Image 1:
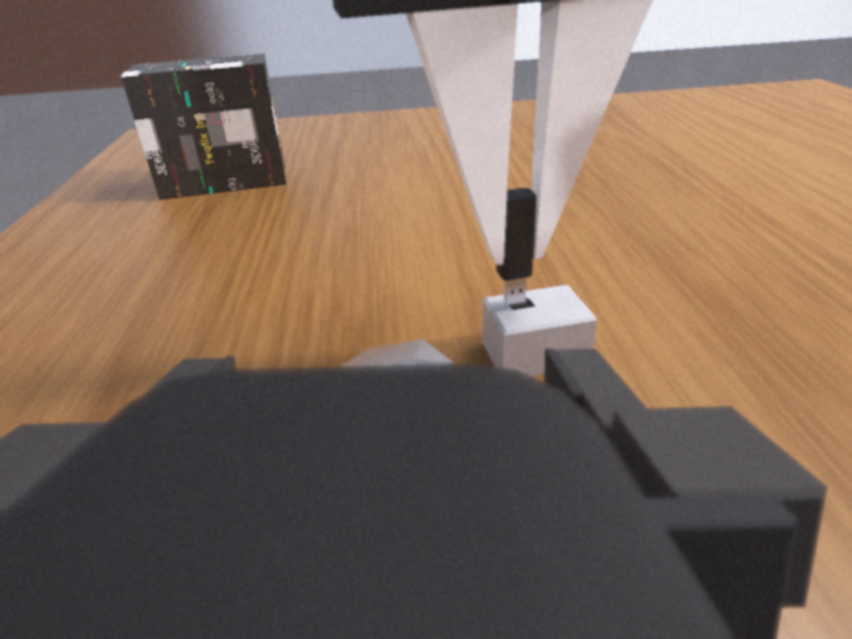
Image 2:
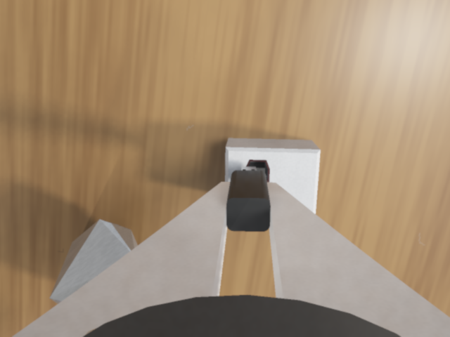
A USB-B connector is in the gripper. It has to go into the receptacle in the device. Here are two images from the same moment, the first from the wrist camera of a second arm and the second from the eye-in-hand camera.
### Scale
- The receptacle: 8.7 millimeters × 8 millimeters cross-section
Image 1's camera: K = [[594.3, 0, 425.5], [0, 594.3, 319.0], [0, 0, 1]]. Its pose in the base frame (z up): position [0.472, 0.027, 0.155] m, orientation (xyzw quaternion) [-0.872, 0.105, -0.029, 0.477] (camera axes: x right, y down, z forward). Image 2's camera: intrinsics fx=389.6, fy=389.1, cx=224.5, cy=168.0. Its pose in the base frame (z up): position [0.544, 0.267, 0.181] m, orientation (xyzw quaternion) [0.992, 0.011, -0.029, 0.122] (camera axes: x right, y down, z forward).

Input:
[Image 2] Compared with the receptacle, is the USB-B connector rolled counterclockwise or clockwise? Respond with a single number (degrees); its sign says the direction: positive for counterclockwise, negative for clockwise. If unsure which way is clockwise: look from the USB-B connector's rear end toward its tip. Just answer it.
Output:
1

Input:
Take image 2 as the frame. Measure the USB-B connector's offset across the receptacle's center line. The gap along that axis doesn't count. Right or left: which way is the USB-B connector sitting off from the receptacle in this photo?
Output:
left

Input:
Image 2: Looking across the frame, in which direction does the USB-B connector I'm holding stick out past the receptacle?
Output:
To the left.

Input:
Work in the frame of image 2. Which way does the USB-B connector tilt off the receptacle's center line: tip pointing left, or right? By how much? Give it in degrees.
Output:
0°
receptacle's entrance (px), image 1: (520,302)
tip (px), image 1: (513,299)
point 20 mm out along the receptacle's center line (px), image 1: (522,259)
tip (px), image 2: (248,175)
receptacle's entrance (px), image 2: (257,170)
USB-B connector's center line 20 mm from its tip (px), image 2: (248,189)
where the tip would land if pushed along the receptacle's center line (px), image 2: (248,173)
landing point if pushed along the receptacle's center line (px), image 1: (512,305)

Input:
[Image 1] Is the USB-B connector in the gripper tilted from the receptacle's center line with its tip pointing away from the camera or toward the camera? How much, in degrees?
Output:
0°

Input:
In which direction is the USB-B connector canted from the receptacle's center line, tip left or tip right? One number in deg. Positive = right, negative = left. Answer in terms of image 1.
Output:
0
